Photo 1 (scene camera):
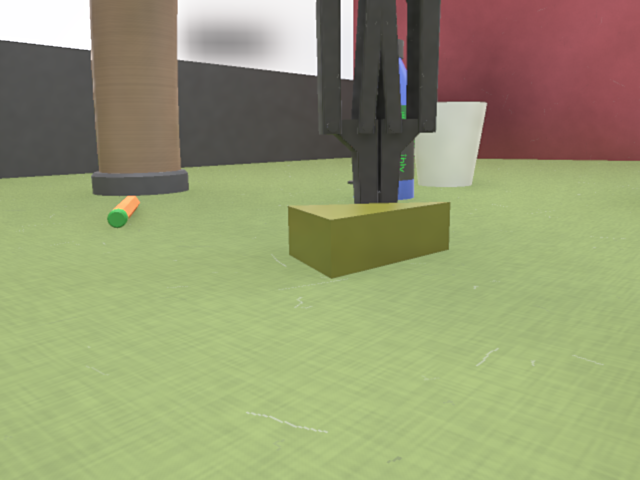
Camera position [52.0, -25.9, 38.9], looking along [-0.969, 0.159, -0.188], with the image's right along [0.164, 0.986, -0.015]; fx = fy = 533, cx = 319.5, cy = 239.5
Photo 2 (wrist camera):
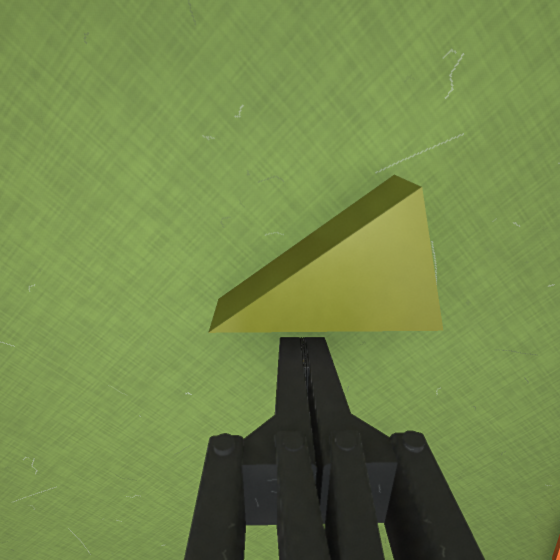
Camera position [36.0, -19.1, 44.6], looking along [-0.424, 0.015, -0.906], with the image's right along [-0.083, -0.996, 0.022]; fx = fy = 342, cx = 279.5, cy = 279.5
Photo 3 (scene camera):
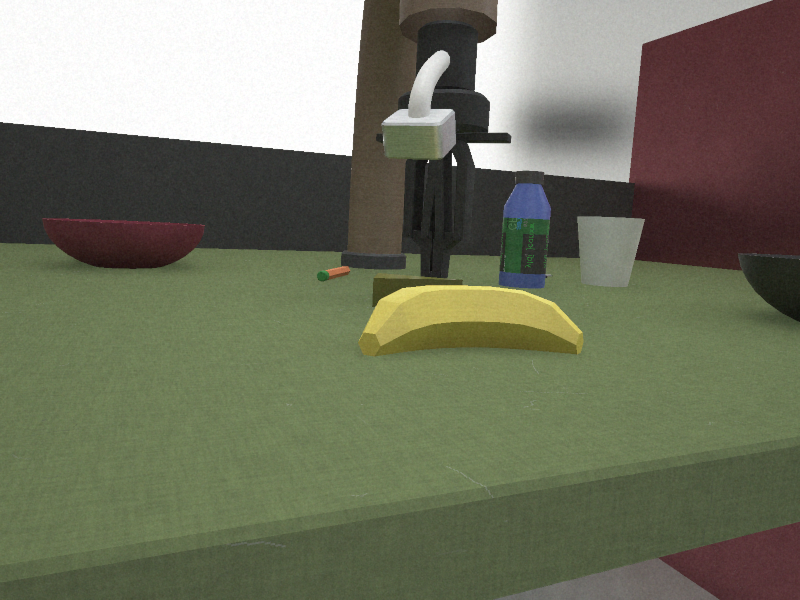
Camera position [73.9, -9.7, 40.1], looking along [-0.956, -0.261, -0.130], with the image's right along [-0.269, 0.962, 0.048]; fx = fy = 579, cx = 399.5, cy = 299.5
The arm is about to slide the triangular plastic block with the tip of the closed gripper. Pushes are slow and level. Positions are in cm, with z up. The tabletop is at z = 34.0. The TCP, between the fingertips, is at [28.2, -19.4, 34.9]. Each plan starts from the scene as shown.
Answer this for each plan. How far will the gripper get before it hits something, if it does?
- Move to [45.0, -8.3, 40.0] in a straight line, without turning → About 1.3 cm
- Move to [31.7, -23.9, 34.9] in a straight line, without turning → About 1.6 cm
